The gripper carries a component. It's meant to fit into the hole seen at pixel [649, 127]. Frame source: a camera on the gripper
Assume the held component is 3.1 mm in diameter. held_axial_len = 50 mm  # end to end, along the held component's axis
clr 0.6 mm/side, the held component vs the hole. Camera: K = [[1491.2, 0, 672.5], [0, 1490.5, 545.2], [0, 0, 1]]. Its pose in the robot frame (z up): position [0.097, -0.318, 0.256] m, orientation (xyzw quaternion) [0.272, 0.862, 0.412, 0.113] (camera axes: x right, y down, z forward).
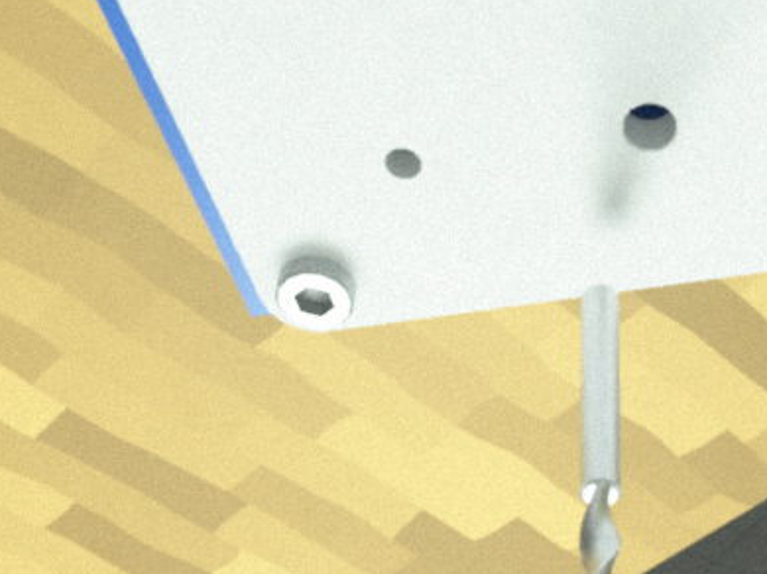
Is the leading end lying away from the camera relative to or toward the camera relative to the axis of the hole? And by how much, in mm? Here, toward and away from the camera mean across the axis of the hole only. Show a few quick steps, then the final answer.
Leading end at [600, 295], hole at [649, 127]
Gap along the axis ≈ 4.8 mm
Pushed straight in, it lands at [600, 258]
Its miss has a component of 130.0 px away from the camera
Scale that way ≈ 9.88 px/mm
Offset = 130.0 / 9.88 = 13.2 mm
Answer: 13.2 mm away

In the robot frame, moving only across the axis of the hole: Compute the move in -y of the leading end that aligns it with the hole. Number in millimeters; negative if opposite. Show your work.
Move right ≈ 4.2 mm, along [-0.82, 0.57, 0.00]
Move away from the camera ≈ -13.2 mm, along [0.57, 0.82, 0.00]
y: 4.2 × 0.57 + -13.2 × 0.82 = -8.4 mm
Answer: 8.4

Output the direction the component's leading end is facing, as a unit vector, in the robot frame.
[0.00, 0.00, -1.00]

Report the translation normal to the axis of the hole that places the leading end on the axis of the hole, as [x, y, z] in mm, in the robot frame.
[-11.0, -8.3, 0.0]

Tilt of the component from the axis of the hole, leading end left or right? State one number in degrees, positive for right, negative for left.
0

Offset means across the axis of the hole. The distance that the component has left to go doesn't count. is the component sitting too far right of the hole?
no

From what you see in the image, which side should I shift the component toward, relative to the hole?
The right
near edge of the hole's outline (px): [649, 104]
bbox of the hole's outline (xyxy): [622, 104, 677, 150]
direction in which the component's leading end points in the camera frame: [-0.03, -0.77, 0.63]
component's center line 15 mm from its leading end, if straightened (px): [600, 424]
